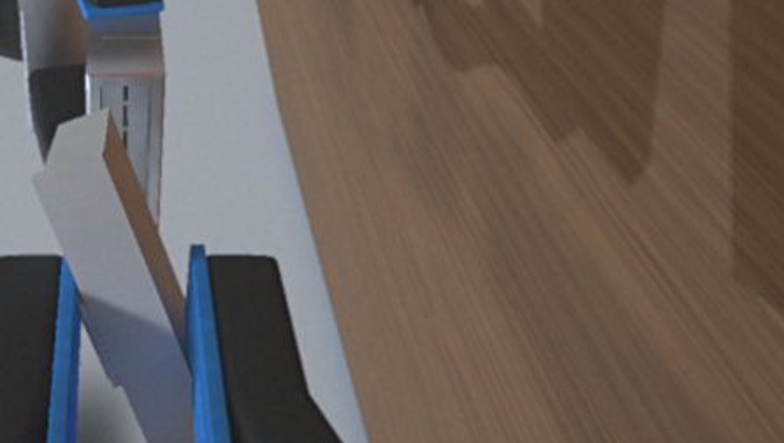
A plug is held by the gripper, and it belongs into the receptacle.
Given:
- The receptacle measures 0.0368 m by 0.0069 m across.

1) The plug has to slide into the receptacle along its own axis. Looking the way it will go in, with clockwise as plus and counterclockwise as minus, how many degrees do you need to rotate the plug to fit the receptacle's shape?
+21°

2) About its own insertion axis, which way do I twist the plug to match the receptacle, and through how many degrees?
Clockwise, through 21 degrees.

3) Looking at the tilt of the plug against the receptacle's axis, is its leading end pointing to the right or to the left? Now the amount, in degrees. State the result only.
1 deg right

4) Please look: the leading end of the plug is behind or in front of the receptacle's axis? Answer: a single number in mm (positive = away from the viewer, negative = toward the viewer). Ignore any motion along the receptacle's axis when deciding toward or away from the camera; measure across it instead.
-3

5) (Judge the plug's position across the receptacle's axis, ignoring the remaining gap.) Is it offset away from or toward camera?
Toward

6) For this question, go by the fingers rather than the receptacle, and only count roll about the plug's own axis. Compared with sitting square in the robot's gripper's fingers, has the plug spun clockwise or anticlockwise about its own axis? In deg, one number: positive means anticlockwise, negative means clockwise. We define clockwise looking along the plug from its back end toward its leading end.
+21

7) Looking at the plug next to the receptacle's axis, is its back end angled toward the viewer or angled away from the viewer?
Toward

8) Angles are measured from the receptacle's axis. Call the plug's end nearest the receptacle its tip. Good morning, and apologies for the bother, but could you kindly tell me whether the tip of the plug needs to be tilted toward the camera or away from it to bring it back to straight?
Toward

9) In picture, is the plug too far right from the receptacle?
Yes
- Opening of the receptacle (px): x=125, y=192
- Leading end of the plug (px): x=135, y=242
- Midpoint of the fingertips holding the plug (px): x=133, y=281
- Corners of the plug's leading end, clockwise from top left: x=59, y=124, x=109, y=106, x=205, y=349, x=159, y=363
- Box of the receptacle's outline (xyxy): [99, 86, 151, 278]
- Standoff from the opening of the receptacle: 13 mm
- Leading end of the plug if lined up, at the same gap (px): x=126, y=257
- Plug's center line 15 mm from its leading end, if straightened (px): x=138, y=333
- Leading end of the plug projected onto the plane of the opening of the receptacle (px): x=133, y=177
